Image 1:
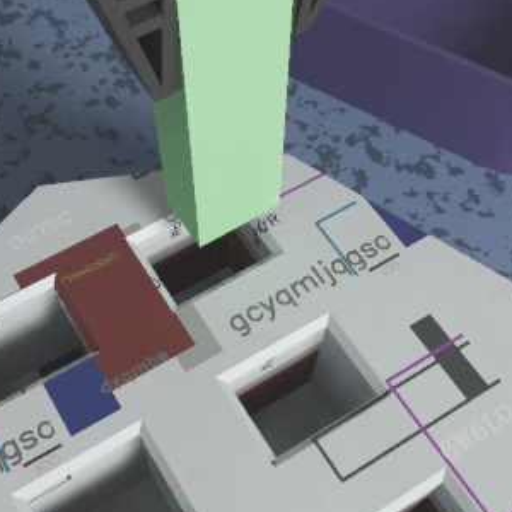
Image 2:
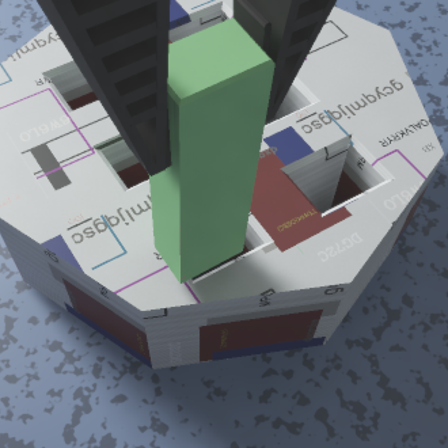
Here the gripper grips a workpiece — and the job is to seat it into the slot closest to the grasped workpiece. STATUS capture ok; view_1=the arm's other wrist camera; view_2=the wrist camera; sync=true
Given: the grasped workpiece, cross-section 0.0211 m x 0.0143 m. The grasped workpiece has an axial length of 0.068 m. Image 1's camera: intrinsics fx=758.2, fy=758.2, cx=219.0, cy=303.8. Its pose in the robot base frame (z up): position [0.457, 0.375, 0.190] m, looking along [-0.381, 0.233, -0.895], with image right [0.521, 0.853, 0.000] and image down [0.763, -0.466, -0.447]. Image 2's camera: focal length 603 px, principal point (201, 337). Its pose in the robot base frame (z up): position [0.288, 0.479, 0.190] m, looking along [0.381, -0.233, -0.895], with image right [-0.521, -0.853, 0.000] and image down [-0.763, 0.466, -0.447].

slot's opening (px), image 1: (204, 245)
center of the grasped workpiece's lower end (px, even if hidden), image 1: (223, 205)
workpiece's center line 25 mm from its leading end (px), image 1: (220, 130)
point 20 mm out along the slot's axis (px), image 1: (202, 194)
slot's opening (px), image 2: (213, 236)
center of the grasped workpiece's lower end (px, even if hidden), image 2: (198, 250)
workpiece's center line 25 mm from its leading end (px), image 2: (201, 197)
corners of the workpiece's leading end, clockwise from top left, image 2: (158, 248), (215, 219), (239, 251), (181, 282)
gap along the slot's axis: 4.1 mm
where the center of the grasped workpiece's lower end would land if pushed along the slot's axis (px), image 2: (198, 258)
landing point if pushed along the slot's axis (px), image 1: (223, 215)
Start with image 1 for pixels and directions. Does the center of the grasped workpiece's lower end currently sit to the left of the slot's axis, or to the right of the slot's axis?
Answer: right
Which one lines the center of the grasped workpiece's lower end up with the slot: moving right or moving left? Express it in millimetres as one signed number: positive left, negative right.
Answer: 4.4
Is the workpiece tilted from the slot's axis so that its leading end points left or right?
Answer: right
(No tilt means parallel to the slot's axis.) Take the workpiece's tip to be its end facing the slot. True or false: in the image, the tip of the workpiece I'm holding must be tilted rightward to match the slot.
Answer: False
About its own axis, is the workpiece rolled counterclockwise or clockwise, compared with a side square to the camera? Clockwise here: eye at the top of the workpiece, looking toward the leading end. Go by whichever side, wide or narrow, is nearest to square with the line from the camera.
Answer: counterclockwise
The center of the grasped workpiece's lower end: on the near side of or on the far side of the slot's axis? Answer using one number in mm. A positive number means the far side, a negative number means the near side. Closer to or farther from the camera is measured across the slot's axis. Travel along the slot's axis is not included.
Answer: 7.9
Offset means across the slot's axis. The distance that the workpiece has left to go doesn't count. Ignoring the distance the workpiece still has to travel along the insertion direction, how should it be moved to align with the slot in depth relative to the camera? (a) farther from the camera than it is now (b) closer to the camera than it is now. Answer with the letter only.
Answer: b
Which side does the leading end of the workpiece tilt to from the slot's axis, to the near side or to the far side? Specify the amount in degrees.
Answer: near side, 3°
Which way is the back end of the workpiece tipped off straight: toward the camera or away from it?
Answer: The back end is tipped away from the camera.
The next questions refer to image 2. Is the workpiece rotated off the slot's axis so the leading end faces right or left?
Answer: left
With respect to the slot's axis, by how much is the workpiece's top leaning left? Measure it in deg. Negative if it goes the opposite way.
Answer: -2
